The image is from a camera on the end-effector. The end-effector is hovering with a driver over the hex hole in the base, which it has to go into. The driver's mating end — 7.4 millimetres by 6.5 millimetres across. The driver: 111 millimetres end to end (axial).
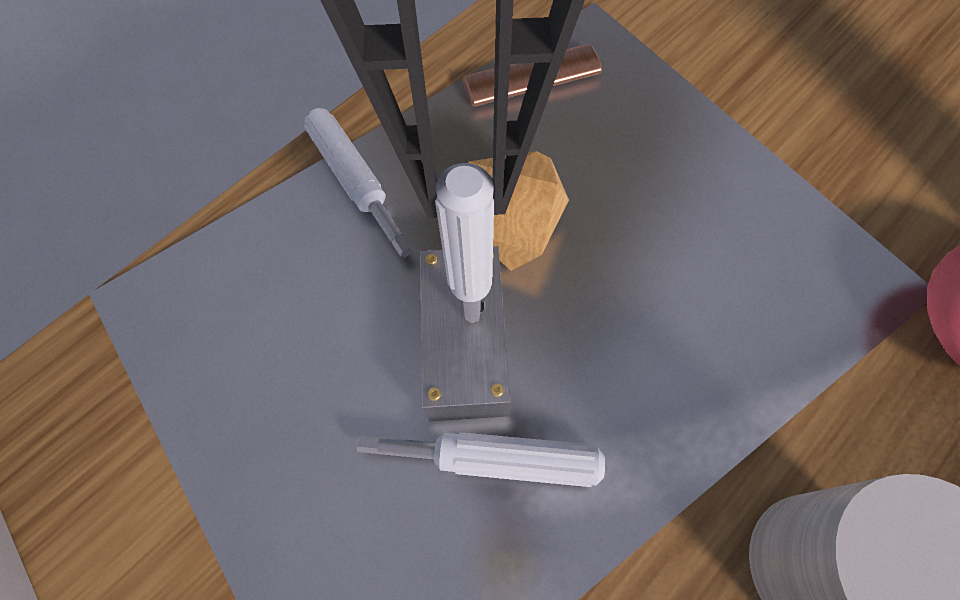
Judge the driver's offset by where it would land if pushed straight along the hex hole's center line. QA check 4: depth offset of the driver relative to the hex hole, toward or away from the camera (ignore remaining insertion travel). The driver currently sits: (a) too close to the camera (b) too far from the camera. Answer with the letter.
a

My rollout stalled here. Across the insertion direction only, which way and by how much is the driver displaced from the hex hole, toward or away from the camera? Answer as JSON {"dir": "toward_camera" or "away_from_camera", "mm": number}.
{"dir": "toward_camera", "mm": 5.6}

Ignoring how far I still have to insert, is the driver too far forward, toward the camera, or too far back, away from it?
It's too far forward.

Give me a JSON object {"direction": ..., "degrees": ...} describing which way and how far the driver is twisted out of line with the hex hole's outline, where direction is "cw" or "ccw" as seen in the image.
{"direction": "cw", "degrees": 11}

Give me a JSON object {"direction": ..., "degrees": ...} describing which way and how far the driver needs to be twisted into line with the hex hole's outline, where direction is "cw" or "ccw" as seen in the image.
{"direction": "ccw", "degrees": 11}

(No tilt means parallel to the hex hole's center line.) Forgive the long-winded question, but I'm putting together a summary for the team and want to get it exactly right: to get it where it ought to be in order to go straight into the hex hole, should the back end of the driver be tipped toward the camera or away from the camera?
Away

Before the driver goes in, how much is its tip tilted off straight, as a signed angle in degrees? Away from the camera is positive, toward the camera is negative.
+2°

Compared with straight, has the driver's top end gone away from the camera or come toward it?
Toward

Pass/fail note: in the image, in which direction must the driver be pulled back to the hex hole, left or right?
Right

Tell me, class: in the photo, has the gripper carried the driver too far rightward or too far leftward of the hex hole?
It has carried it too far leftward.
